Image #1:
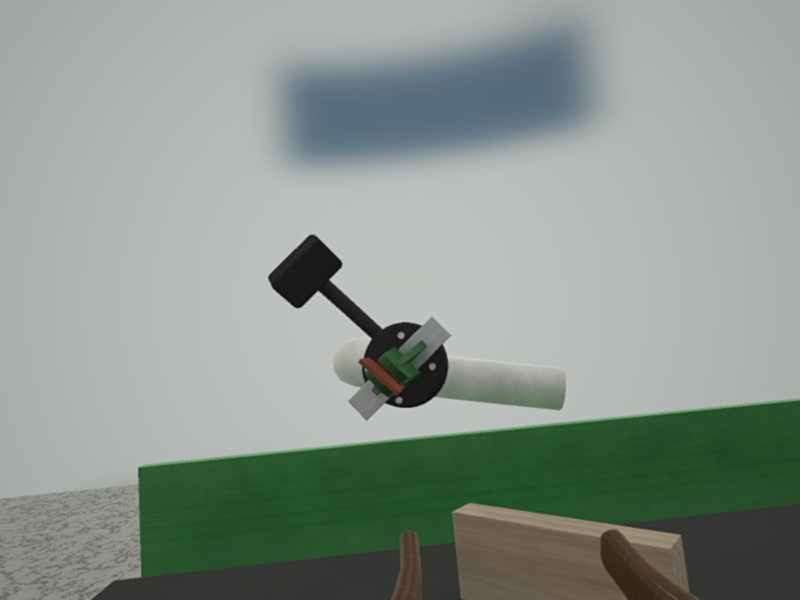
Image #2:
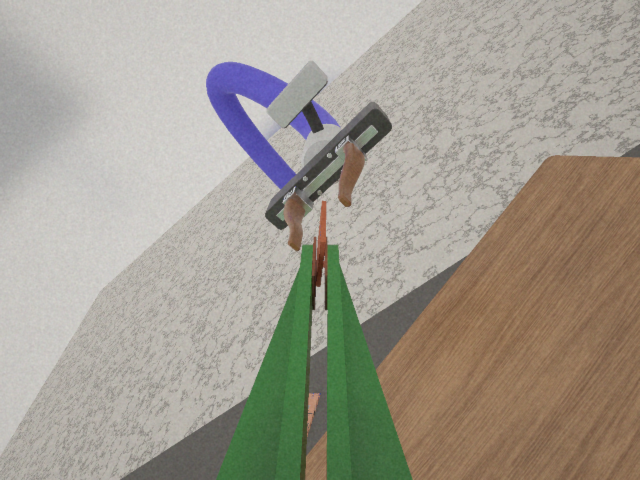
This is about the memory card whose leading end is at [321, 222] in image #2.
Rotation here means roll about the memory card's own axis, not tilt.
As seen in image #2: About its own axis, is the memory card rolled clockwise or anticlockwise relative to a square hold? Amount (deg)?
5° clockwise

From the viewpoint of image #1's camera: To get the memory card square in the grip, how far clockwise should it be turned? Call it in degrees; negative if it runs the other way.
5
